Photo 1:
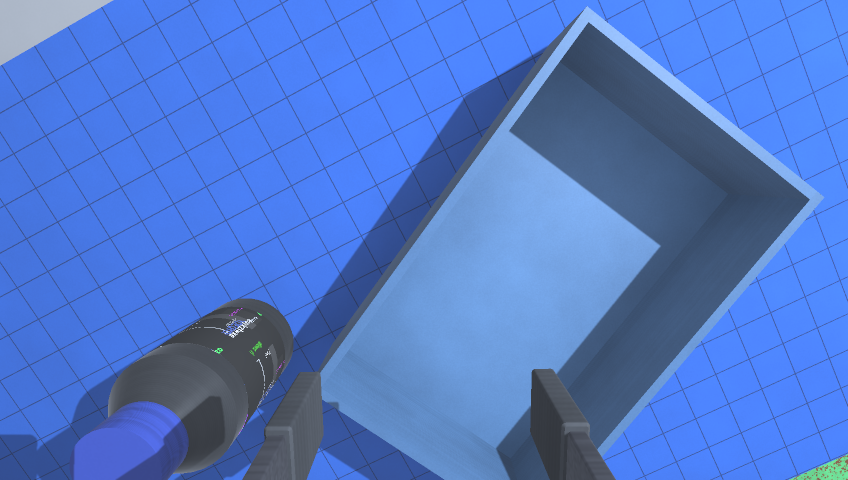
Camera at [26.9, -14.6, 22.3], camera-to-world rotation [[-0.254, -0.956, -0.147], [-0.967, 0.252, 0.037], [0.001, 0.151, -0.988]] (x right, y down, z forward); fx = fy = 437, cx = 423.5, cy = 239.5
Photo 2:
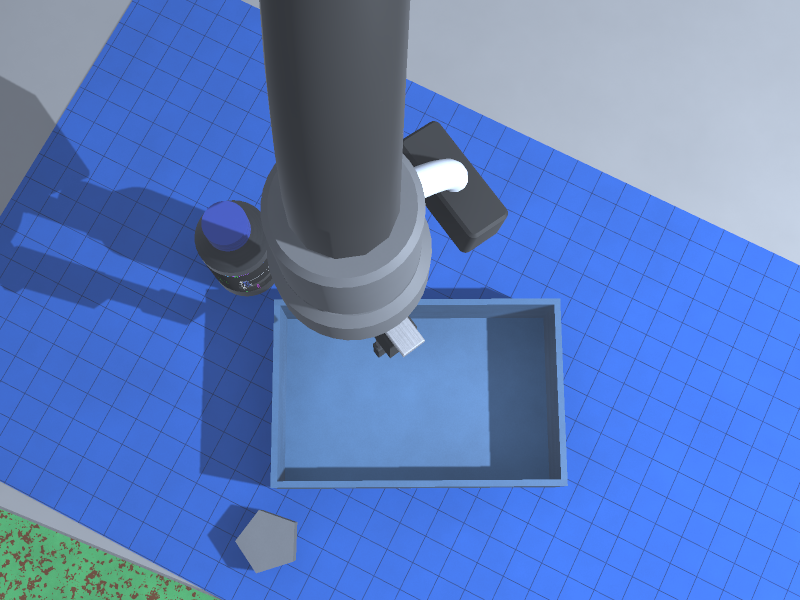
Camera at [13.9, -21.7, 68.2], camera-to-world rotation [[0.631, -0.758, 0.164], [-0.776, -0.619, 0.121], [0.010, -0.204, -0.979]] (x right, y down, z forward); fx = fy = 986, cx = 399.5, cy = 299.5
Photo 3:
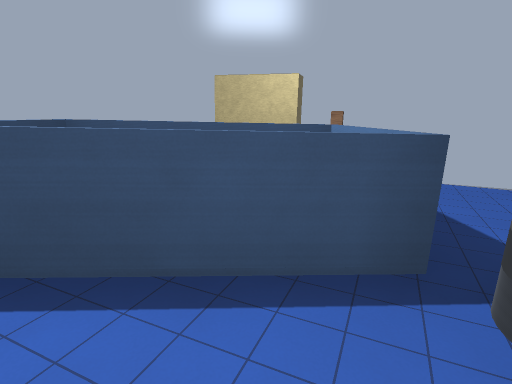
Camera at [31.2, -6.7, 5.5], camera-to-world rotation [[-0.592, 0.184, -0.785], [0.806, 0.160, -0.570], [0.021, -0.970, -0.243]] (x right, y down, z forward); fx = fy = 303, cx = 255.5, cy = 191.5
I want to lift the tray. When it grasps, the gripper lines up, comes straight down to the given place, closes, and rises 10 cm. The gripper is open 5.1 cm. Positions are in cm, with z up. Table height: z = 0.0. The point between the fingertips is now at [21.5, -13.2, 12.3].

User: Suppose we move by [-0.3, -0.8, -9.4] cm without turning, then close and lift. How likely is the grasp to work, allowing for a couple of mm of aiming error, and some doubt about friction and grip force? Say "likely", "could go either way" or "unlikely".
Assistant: unlikely
